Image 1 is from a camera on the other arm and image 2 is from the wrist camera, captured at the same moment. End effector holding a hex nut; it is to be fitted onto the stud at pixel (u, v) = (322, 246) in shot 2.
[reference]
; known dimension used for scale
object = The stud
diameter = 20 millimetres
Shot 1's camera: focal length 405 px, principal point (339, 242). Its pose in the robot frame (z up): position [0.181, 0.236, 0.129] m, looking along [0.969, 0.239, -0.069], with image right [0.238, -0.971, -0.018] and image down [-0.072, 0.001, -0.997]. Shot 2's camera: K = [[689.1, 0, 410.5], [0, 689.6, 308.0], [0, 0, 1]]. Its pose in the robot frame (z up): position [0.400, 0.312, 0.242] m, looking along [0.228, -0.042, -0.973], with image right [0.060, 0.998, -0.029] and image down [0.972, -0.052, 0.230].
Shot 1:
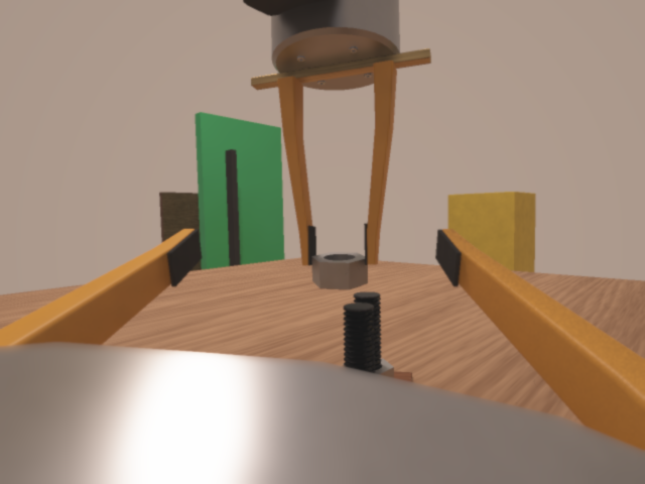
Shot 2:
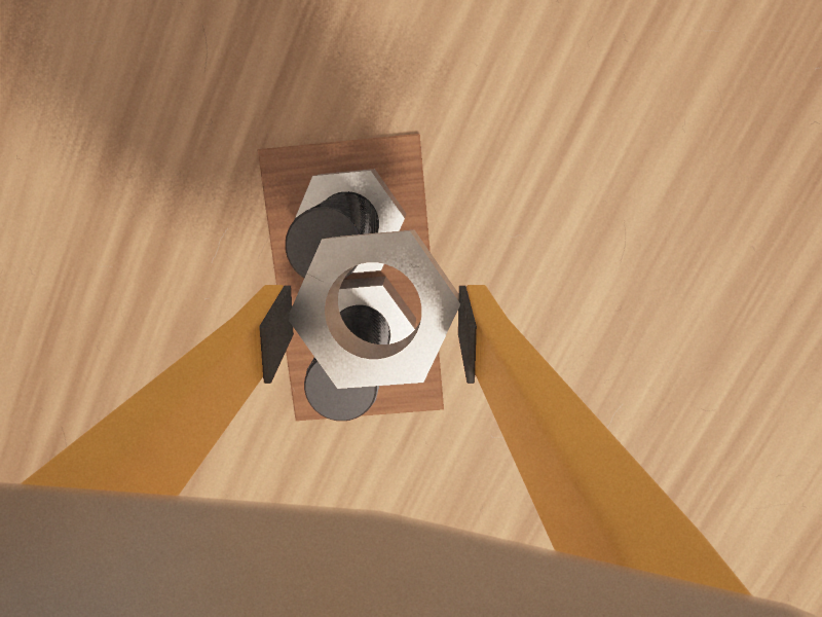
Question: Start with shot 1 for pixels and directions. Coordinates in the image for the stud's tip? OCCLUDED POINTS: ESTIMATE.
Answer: (358, 305)

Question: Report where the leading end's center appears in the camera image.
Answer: (339, 282)

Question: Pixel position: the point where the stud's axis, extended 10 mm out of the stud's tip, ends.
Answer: (358, 289)

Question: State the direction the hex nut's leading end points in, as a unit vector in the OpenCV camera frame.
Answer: [0.02, 0.98, 0.17]

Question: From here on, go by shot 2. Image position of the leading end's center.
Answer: (381, 301)

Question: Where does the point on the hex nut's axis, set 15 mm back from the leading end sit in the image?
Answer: (374, 310)

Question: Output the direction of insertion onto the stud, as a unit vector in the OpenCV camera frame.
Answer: [0.03, -0.23, 0.97]

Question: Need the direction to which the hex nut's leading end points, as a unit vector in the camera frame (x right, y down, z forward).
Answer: [0.06, -0.13, 0.99]

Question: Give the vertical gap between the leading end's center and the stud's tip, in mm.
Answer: 12.1 mm

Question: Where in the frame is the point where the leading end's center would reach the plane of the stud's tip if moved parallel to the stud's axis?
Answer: (384, 290)

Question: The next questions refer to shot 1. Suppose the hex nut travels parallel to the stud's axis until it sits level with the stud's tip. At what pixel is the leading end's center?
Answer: (340, 300)

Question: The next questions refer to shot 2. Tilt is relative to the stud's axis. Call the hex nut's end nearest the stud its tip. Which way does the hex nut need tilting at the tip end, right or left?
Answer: Left

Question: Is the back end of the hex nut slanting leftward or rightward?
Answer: It slants leftward.

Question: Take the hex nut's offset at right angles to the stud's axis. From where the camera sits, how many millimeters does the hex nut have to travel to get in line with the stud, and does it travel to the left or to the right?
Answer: 15.3 mm, to the left

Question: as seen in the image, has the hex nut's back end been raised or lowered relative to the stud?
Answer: it's been raised.

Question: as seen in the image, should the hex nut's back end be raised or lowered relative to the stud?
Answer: it should be lowered.

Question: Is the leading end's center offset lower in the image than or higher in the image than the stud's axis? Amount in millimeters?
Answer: lower, 11.1 mm

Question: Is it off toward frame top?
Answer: No
